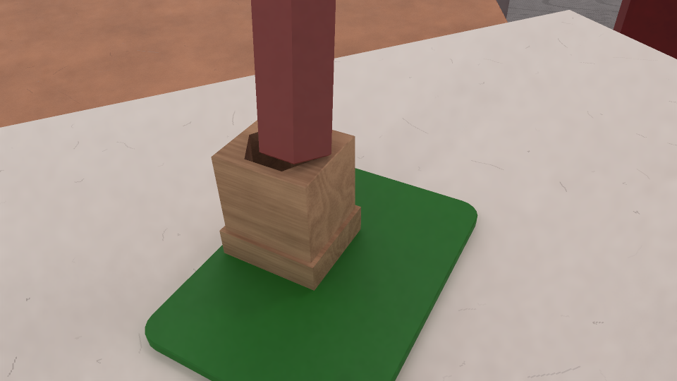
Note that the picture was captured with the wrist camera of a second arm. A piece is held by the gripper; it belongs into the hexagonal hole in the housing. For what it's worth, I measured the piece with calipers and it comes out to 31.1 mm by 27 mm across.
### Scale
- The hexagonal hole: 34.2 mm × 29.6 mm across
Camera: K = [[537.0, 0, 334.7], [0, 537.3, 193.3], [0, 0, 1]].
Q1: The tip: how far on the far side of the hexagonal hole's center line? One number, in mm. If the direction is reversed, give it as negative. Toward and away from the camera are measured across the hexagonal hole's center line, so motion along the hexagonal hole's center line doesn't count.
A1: -3.4
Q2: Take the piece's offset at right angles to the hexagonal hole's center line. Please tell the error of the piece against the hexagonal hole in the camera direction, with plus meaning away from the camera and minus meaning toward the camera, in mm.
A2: -3.4 mm
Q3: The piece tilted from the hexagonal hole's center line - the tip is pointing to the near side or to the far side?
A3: near side
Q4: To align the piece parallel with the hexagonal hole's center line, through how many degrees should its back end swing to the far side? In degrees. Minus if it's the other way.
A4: -5
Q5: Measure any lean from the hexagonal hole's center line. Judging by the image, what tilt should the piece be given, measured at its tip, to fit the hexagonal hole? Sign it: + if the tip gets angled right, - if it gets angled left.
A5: 4°
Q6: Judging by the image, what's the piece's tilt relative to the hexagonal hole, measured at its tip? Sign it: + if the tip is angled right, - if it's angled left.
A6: -4°
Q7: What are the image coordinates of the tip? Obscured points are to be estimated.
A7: (296, 145)
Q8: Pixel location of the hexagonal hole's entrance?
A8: (284, 145)
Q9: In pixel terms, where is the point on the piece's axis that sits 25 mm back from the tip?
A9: (296, 84)
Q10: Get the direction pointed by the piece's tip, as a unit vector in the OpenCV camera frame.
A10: [-0.03, 0.84, 0.55]
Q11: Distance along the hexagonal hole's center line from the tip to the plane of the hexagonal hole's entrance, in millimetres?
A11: 1.6 mm
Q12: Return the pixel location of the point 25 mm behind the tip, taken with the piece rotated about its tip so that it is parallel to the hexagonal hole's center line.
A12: (291, 87)
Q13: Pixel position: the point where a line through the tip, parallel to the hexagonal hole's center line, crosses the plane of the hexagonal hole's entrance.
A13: (297, 149)
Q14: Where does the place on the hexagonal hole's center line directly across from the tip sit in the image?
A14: (284, 142)
